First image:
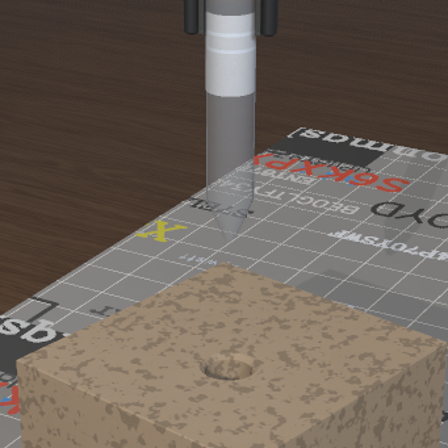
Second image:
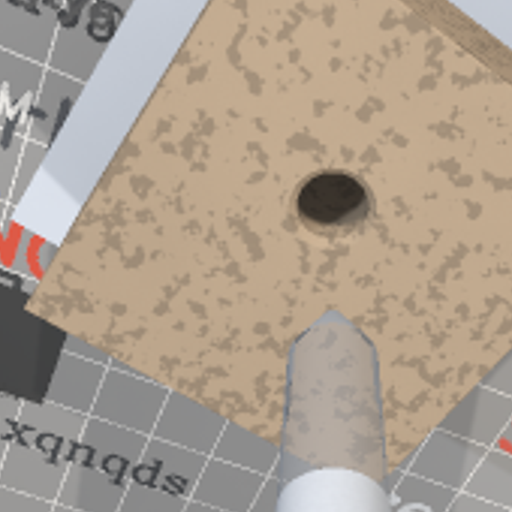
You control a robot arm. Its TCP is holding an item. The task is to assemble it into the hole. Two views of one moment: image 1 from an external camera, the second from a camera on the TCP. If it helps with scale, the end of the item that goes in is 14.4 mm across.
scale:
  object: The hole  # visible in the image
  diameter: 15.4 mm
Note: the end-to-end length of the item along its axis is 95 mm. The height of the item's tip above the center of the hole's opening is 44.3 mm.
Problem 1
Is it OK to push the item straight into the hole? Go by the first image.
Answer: Yes. It's lined up and straight, so guide it straight in.

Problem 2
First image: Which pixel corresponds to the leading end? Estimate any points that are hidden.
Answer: (229, 237)

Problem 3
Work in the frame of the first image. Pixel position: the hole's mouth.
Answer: (228, 366)

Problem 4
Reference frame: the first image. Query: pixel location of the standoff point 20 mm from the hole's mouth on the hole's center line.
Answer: (229, 309)

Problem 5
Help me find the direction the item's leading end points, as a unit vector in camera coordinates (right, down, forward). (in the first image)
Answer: [0.01, 0.89, 0.46]

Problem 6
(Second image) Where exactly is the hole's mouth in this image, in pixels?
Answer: (332, 209)

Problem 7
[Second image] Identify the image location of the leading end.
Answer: (332, 319)

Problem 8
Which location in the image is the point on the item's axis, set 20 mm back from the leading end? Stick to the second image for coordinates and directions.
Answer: (332, 387)

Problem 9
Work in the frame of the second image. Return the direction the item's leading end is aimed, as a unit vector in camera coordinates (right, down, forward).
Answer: [0.00, -0.53, 0.85]

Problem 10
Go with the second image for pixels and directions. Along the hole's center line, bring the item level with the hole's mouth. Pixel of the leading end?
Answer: (332, 211)

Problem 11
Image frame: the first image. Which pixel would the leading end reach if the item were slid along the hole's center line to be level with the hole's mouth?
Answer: (228, 365)
